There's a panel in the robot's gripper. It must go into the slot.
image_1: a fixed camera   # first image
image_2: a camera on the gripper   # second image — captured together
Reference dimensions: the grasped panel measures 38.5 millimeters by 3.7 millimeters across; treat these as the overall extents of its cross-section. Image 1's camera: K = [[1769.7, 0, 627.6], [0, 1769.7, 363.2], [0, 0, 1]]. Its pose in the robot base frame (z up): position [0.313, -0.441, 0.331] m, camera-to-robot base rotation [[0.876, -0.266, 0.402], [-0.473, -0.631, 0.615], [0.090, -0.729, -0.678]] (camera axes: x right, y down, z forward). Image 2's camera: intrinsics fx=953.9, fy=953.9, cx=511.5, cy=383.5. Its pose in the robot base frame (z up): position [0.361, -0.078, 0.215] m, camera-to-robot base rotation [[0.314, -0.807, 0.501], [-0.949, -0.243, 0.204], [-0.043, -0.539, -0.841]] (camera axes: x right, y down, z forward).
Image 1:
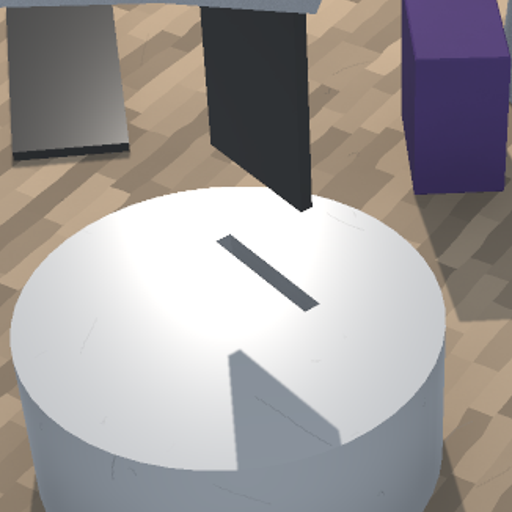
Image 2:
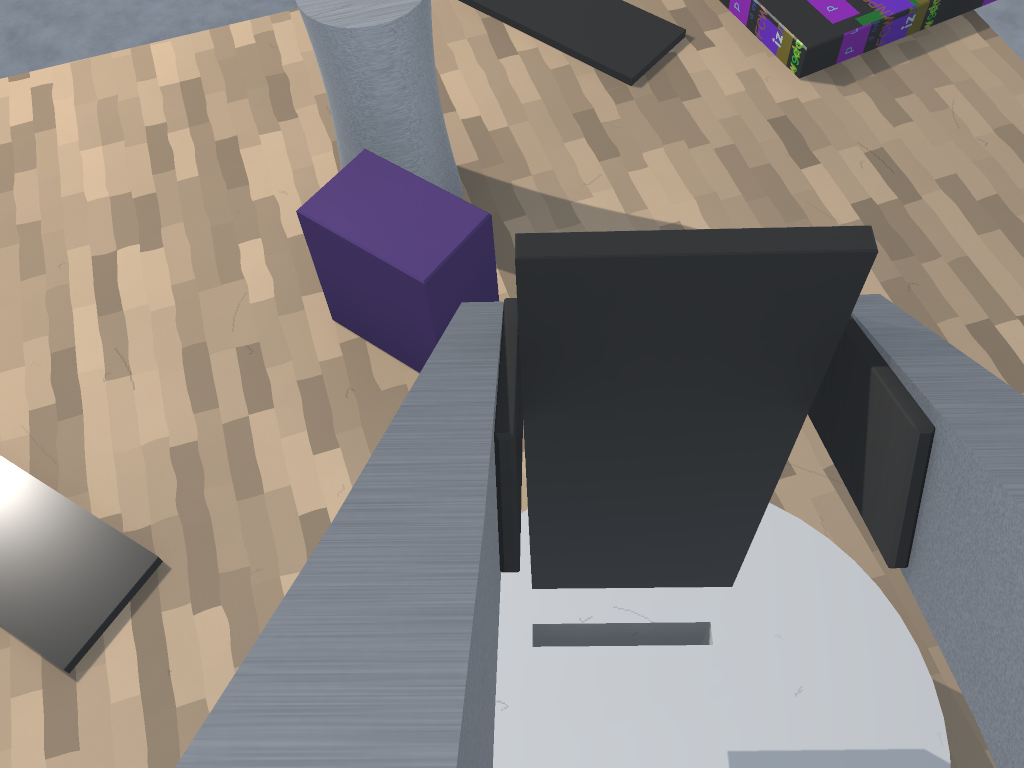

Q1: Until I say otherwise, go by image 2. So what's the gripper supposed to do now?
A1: It's lined up and straight, so guide it straight in.
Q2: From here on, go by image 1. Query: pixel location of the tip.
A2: (260, 175)
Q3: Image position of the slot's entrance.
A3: (266, 272)
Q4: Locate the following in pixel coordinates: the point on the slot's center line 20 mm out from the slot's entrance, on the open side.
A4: (263, 216)
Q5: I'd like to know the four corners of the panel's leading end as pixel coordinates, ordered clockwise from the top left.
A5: (210, 145), (221, 139), (312, 207), (301, 213)
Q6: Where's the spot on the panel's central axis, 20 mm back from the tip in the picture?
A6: (257, 114)
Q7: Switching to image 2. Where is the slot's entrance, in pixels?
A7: (621, 634)
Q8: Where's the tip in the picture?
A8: (631, 579)
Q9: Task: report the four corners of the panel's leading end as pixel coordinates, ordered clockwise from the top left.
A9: (531, 571), (729, 569), (732, 587), (532, 589)
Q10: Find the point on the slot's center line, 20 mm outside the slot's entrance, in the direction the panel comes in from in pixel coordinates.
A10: (627, 603)
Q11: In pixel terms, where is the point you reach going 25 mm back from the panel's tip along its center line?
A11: (641, 525)
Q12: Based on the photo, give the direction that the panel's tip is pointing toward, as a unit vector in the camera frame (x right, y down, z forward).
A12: [0.04, 0.54, 0.84]
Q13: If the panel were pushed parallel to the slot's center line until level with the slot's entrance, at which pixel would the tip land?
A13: (621, 634)
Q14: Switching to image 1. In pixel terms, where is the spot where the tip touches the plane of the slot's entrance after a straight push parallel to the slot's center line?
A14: (266, 272)
